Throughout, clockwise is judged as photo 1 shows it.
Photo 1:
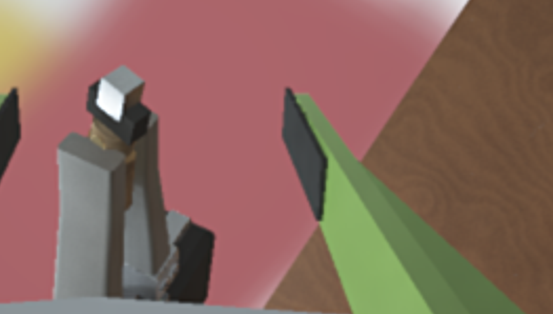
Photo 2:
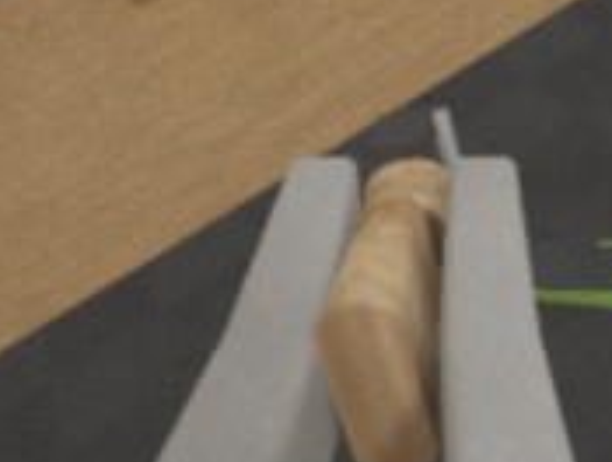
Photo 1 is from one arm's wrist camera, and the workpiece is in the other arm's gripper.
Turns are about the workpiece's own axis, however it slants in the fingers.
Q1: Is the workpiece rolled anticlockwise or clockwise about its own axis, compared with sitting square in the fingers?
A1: Clockwise

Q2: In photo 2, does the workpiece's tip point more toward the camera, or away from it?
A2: Away
